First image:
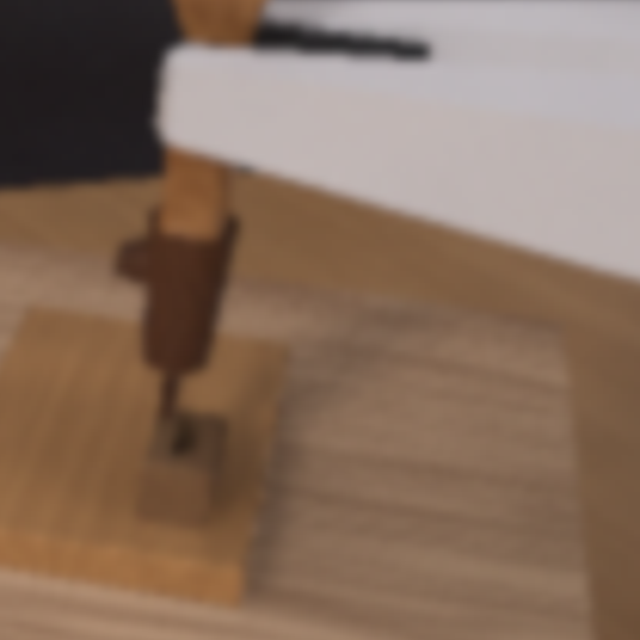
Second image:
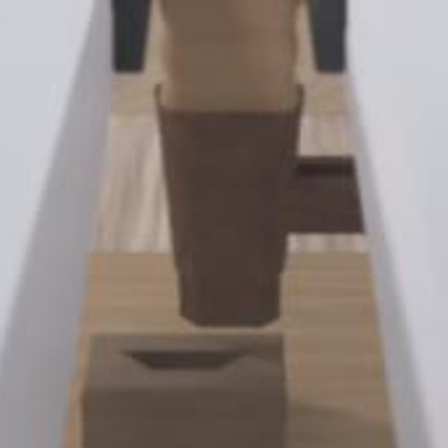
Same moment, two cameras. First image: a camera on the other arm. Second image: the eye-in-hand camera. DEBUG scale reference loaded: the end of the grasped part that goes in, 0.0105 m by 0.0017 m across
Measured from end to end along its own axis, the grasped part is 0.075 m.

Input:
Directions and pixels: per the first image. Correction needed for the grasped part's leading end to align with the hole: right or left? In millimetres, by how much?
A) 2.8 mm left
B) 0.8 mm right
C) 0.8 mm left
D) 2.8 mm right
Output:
D
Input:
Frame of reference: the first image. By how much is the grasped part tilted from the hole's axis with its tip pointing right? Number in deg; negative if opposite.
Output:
0
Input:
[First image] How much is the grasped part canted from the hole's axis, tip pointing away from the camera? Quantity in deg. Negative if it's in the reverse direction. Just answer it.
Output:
0
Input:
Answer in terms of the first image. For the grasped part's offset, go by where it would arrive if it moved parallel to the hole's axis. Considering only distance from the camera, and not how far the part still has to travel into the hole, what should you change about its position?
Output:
Move it closer to the camera
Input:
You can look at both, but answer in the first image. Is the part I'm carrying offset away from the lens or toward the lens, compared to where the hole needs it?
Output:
It's offset away from the lens.
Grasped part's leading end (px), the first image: (168, 408)
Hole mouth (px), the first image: (186, 438)
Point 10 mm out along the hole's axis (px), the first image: (196, 366)
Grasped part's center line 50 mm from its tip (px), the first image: (219, 28)
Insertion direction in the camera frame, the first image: [-0.07, 0.90, 0.44]
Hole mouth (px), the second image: (185, 360)
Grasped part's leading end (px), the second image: (229, 323)
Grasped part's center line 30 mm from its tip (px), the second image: (229, 52)
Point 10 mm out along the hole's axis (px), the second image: (184, 271)
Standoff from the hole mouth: 1.9 mm
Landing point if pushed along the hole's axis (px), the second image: (229, 339)
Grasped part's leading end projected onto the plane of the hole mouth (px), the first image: (166, 421)
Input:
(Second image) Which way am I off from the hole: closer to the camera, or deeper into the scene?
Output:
Deeper into the scene.
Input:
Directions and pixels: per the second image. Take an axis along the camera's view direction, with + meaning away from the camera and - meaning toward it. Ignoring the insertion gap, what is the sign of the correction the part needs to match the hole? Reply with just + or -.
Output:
-
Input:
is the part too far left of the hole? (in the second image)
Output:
no
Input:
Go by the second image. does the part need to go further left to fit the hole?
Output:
yes
